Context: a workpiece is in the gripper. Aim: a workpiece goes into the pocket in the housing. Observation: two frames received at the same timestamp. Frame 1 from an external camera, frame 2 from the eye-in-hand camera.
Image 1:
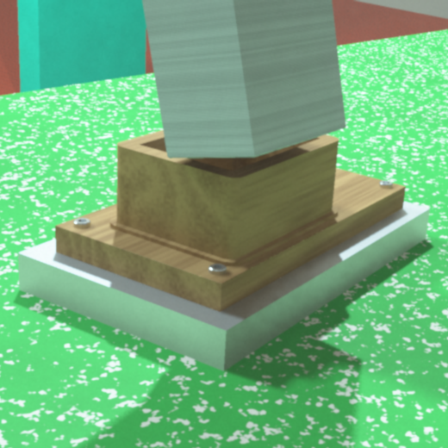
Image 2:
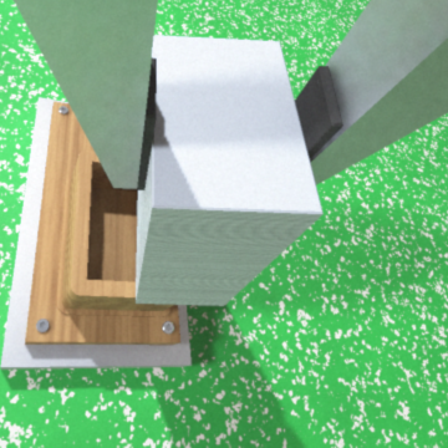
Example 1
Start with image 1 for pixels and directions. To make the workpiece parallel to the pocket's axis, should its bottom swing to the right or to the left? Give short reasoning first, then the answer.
Bottom at (260, 142)
30 mm back along its center line: (245, 37)
If it were straight, that would be at (267, 38)
The difference has a component of 21.2 px to the left
At about 3.59 px/mm, that's 21.2 / 3.59 = 5.9 mm
Its upper end leans asin(5.9 / 30) = 11° that way, so its bottom points to the right
So: Left
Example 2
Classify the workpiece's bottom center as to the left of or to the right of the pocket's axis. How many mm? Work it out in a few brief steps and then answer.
Bottom at (260, 142), pocket at (233, 141)
Gap along the axis ≈ 5.2 mm
Pushed straight in, it lands at (259, 159)
Its miss has a component of 26.8 px to the right
Scale that way ≈ 3.36 px/mm
Offset = 26.8 / 3.36 = 8.0 mm
So: Right, 8.0 mm
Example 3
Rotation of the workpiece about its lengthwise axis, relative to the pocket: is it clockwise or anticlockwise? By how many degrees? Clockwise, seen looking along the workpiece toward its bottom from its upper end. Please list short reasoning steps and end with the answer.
Across its bottom, its midline runs from (219, 143) to (303, 141)
Matched to the pocket, that would run from (217, 144) to (305, 141)
So it's rolled about 3° clockwise
So: Clockwise, 3°
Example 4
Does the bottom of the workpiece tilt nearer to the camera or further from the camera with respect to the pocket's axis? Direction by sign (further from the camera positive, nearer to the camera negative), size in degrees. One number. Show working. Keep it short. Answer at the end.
If it were straight, the workpiece would be seen about 74° from end-on
It's seen about 82° from end-on
Its upper end leans 82 - 74 = 8° further from the camera, so its bottom points nearer to the camera
So: -8
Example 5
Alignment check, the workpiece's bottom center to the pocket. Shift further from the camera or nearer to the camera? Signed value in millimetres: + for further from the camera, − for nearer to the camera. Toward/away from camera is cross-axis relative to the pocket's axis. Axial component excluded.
+17.3
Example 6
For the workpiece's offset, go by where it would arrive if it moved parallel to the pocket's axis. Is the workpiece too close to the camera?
Yes.
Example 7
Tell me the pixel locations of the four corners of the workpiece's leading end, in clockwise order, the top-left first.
(167, 158), (264, 130), (346, 128), (254, 157)
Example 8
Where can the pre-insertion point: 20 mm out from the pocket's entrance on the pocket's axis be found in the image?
(236, 77)
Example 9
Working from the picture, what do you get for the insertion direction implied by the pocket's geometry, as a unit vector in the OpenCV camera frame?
[-0.09, 0.92, 0.37]
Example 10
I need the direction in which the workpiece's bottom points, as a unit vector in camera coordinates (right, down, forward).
[0.12, 0.96, 0.24]
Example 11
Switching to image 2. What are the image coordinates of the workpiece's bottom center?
(177, 242)
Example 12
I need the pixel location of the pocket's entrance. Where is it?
(132, 219)
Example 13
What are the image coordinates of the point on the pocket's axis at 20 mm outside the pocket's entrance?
(147, 198)
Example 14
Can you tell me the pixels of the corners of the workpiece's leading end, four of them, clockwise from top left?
(138, 187), (213, 190), (223, 306), (135, 303)
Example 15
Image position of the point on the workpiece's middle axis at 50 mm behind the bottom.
(200, 179)
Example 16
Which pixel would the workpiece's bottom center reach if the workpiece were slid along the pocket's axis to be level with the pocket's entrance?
(172, 246)
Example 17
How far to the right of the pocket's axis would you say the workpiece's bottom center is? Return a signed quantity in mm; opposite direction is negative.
+16.6
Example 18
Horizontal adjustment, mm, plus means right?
-16.6 mm
